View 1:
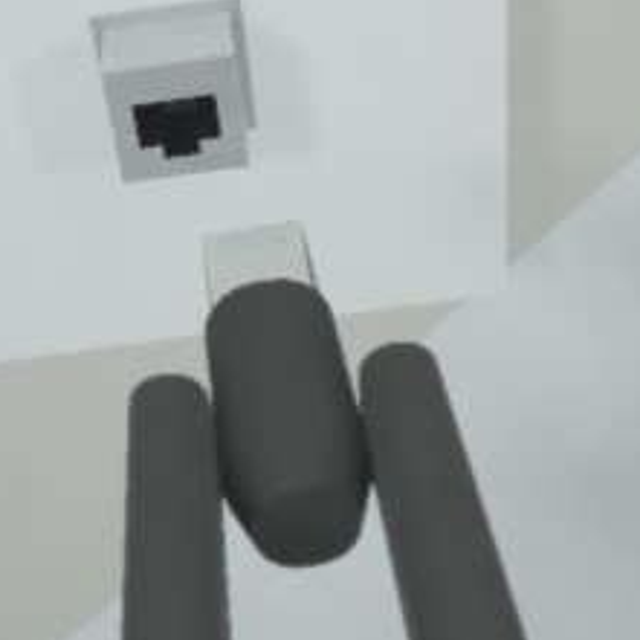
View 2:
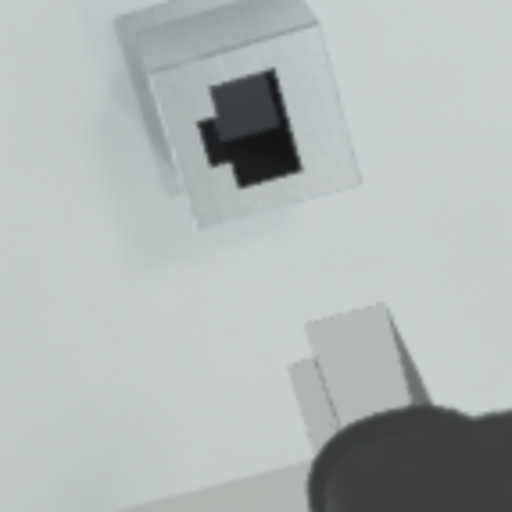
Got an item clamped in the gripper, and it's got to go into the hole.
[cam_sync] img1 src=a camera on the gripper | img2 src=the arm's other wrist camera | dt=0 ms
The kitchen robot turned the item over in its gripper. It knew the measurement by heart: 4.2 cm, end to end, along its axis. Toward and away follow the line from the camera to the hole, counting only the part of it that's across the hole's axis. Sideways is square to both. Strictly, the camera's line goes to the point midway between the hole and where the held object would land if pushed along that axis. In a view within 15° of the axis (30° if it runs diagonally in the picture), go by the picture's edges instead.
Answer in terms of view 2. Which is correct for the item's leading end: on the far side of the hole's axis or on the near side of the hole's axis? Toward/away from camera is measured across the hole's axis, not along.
far side
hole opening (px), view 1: (177,121)
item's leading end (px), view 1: (254,250)
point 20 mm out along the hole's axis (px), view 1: (178,191)
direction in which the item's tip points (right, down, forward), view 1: [-0.09, -0.54, 0.84]
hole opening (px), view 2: (256,129)
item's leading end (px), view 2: (359,372)
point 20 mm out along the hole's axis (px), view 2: (291,202)
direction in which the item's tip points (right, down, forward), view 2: [0.03, -0.32, 0.95]
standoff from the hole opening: 36 mm
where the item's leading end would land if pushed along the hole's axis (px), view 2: (280,201)
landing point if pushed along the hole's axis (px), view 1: (236,110)
